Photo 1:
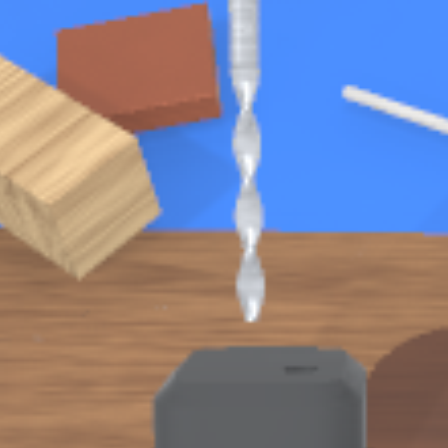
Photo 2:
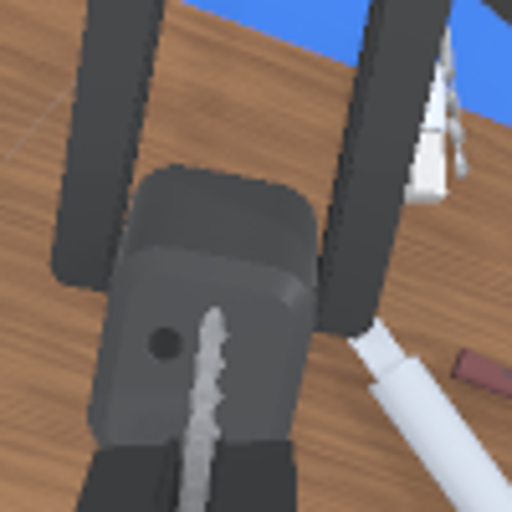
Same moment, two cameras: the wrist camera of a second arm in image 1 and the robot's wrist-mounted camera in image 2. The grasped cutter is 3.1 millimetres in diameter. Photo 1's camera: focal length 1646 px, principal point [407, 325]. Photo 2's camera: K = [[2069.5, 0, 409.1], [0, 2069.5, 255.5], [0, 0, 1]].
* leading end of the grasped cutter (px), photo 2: [215, 320]
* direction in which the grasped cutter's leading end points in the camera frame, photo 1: [0.01, 0.98, 0.19]
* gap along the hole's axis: 7.0 mm
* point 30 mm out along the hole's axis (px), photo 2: [141, 476]
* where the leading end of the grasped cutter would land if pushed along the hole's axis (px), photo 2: [219, 293]

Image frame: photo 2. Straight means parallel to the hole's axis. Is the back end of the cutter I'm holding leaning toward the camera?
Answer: Yes.

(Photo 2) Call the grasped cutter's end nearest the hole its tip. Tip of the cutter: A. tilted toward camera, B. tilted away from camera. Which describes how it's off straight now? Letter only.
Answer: B
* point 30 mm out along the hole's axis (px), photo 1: [298, 106]
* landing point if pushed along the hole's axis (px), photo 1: [252, 381]
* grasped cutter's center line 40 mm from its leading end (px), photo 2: [196, 494]
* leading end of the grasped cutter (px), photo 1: [251, 319]
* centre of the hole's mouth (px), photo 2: [164, 344]

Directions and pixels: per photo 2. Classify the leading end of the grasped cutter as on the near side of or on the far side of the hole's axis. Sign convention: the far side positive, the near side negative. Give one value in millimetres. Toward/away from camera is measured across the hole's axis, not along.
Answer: -7.4

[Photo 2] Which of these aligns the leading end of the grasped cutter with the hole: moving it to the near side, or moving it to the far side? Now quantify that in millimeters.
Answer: far side, 7.4 mm
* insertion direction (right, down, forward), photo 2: [-0.03, -0.40, 0.92]
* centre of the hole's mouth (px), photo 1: [300, 369]
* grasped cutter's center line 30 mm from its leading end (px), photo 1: [244, 42]

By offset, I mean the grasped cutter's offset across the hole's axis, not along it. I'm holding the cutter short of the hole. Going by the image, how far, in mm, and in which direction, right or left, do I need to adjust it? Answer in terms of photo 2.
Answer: 5.2 mm, left
